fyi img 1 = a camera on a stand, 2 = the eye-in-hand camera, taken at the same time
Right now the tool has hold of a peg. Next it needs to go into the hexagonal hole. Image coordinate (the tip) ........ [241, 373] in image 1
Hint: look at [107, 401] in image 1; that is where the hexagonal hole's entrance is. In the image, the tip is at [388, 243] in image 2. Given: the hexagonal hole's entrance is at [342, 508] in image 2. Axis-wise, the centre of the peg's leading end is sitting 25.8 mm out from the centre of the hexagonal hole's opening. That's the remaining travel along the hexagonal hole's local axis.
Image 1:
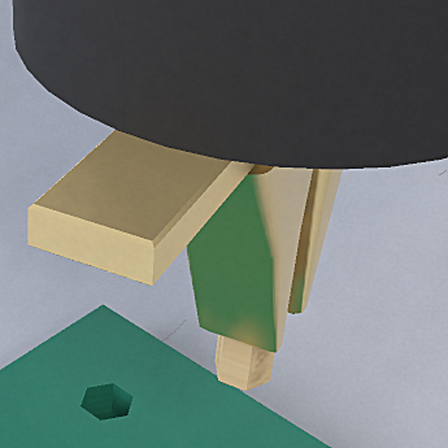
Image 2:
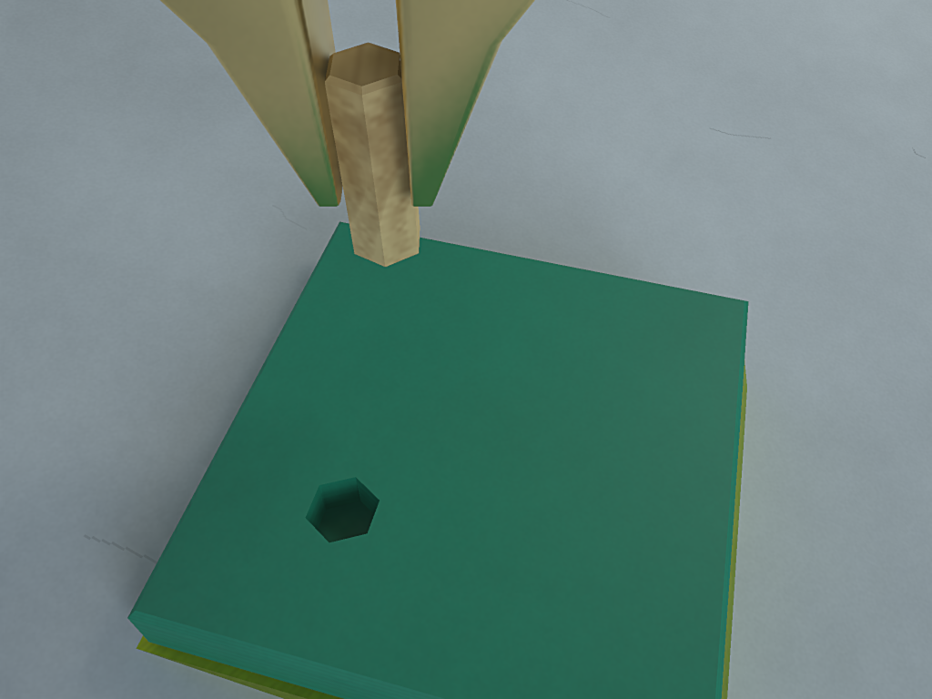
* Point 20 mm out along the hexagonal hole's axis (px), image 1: [112, 323]
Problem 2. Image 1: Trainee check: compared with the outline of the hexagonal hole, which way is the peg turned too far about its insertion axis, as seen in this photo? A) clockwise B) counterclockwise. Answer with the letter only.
B
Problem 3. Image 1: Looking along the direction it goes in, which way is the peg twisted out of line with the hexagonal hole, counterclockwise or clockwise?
It's twisted 15° counterclockwise out of line.
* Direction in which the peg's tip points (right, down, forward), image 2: [0.01, 0.62, 0.79]
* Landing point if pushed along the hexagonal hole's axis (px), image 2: [398, 353]
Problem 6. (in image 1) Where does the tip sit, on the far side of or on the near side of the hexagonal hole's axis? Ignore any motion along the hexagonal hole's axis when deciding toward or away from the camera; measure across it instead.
Near side
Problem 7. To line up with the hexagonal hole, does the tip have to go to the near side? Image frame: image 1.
No
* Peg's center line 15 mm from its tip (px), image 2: [377, 160]
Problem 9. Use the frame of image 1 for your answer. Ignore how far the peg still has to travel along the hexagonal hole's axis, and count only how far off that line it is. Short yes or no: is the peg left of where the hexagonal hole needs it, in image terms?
No
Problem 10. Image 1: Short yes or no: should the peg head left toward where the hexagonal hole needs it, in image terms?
Yes
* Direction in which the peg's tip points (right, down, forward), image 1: [-0.06, 0.87, 0.49]
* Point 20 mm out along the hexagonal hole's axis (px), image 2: [324, 436]
